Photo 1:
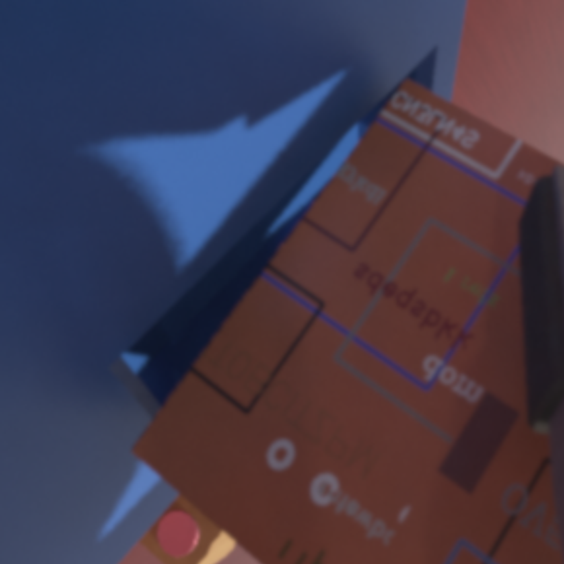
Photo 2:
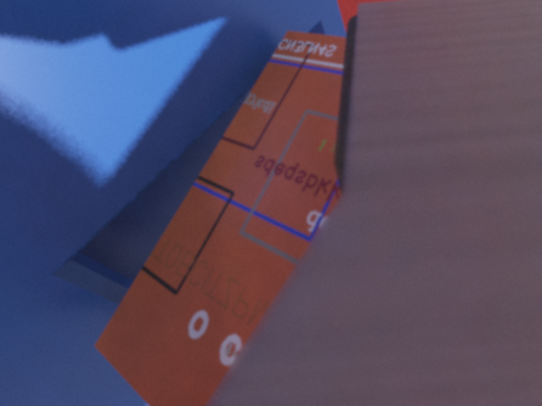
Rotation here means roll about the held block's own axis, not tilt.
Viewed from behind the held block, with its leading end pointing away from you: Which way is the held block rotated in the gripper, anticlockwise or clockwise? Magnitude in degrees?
Anticlockwise, 27°
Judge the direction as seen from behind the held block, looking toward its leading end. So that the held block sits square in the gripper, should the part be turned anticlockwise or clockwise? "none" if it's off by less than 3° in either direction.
Clockwise
